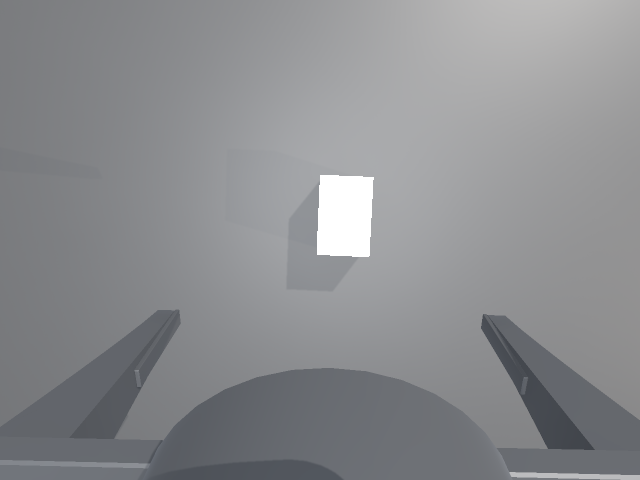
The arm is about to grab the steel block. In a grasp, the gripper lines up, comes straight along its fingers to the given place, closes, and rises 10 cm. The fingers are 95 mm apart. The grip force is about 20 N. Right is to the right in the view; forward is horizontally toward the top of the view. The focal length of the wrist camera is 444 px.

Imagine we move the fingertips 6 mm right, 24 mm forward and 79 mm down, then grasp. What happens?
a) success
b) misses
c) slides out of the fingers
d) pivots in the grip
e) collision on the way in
a

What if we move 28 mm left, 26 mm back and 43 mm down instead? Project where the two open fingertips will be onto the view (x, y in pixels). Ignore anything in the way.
(151, 350) and (378, 354)
